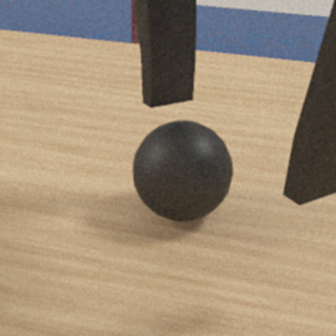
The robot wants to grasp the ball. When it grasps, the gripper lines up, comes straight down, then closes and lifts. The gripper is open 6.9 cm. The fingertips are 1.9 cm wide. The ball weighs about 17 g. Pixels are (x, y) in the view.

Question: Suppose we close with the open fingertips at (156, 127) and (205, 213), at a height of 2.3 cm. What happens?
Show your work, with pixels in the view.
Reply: Way in: clear.
The fingers overlap it by 1.5 cm from their tips.
Width at the pads: 3.7 cm
Once gripped, the pads press on it about 10° from head-on.
Weight: about 17 g
Center of mass: (182, 171), 0.3 cm horizontally from the middle of where it's gripped
The pads can hold that.
Answer: It's held firmly, and lifts cleanly.
